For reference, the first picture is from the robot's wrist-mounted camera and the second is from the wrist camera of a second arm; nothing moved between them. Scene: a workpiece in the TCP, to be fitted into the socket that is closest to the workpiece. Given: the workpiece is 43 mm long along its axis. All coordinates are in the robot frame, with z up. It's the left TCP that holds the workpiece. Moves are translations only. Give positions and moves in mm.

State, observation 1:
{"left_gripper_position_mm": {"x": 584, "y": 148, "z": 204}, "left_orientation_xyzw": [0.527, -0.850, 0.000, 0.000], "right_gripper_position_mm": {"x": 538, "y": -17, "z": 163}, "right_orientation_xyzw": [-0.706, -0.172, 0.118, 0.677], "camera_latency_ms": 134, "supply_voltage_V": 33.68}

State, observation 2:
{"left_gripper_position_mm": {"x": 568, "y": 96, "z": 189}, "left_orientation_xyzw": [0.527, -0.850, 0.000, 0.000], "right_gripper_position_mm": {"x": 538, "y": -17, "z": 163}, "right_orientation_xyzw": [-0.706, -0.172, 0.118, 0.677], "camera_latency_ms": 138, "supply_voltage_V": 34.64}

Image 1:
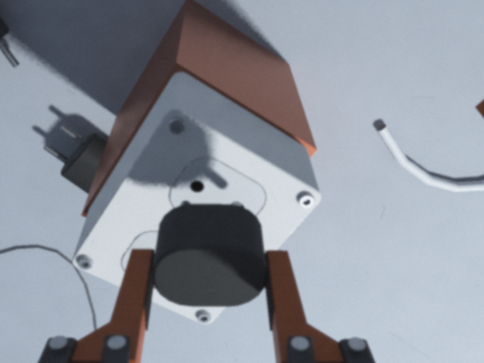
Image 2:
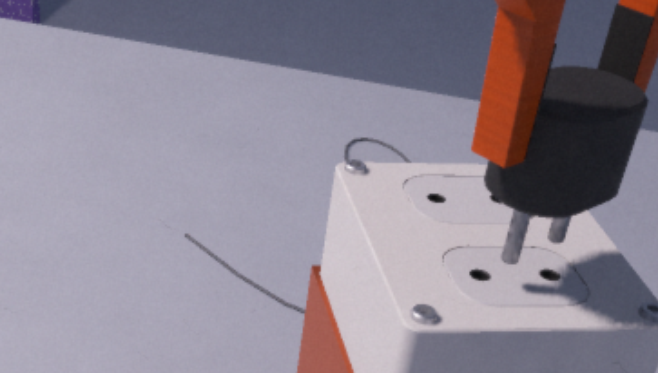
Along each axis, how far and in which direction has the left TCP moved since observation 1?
{"x": -16, "y": -52, "z": -15}
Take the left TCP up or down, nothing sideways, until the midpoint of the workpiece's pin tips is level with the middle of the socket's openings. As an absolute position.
{"x": 568, "y": 96, "z": 182}
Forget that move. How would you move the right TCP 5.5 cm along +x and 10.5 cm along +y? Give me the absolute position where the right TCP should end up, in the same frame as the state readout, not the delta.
{"x": 593, "y": 88, "z": 163}
